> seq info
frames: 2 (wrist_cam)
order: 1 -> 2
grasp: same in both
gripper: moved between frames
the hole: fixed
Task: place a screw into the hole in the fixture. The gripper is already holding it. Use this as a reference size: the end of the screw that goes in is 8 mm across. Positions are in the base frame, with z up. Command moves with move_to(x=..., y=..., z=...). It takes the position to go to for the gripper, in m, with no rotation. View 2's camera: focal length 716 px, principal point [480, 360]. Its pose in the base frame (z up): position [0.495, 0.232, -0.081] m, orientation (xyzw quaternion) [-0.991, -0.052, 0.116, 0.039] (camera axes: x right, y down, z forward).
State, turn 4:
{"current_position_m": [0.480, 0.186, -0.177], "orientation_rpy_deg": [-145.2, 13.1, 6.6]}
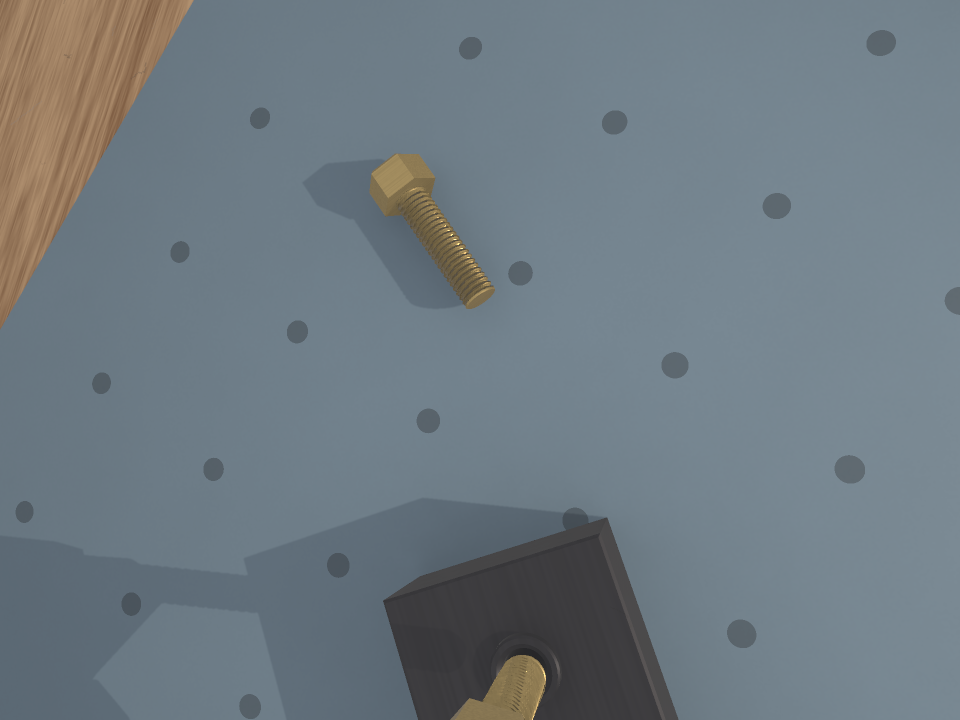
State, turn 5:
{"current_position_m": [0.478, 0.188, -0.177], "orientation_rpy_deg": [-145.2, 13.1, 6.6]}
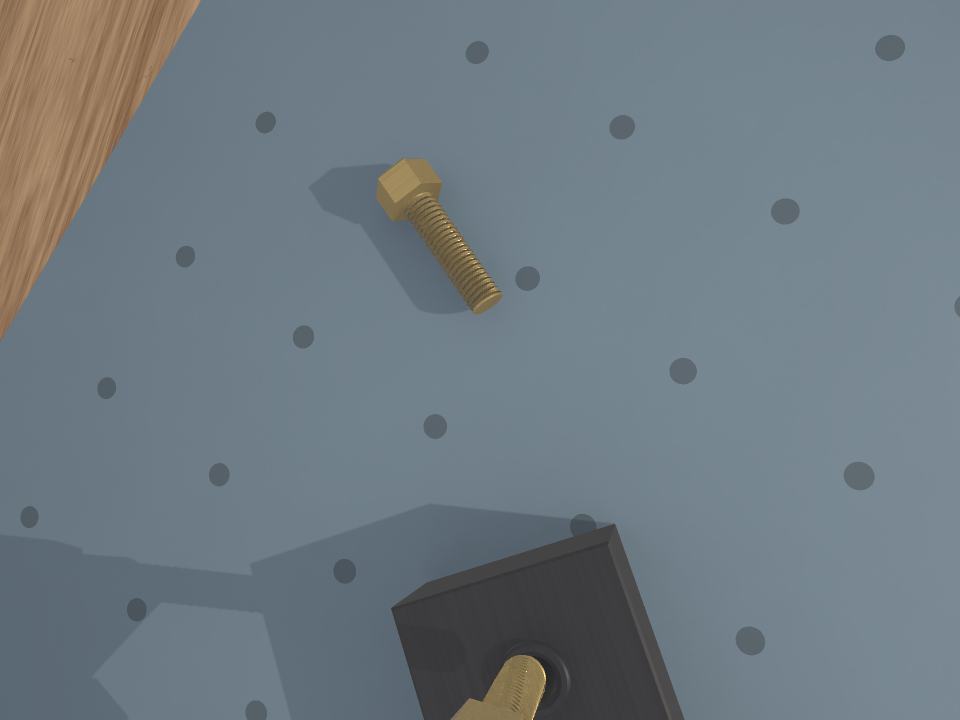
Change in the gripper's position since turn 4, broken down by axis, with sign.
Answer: [-0.002, 0.002, 0.000]
